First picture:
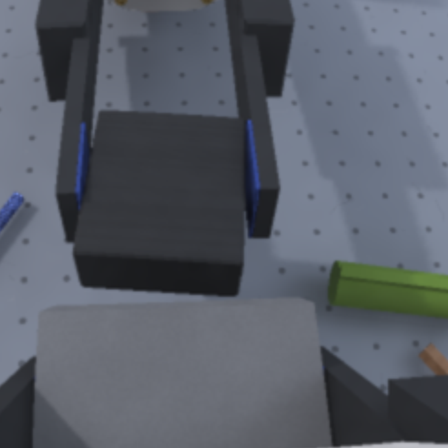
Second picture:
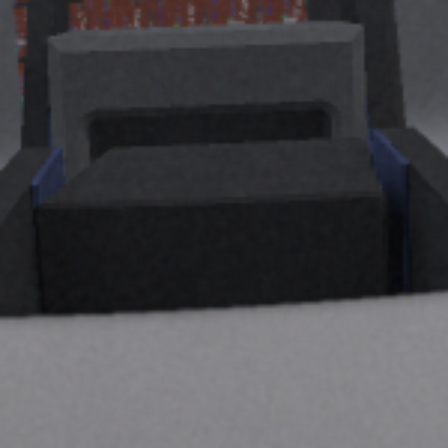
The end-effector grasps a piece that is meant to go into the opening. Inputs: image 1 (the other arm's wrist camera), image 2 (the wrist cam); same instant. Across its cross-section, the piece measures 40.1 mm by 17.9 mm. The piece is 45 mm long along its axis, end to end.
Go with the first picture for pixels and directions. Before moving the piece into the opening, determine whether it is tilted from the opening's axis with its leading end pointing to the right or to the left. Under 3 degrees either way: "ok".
left
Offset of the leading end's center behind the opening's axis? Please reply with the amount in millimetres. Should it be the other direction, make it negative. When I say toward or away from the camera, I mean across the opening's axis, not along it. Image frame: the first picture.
1.9
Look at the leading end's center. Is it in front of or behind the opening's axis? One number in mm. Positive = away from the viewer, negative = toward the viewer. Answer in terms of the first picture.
1.9
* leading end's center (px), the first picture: (157, 276)
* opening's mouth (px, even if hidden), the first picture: (177, 342)
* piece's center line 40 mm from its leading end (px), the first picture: (171, 147)
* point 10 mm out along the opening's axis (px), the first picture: (175, 302)
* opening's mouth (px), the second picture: (211, 171)
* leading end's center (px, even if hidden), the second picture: (239, 200)
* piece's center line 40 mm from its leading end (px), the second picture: (214, 265)
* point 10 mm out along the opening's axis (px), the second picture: (212, 181)
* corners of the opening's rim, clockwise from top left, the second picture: (86, 119), (331, 109), (335, 220), (92, 230)
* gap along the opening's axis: 18.0 mm
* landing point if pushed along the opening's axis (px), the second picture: (236, 180)
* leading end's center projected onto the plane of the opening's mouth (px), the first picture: (159, 346)
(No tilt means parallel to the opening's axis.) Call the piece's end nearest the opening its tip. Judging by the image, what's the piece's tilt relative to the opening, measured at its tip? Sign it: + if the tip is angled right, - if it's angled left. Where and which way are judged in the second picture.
6°
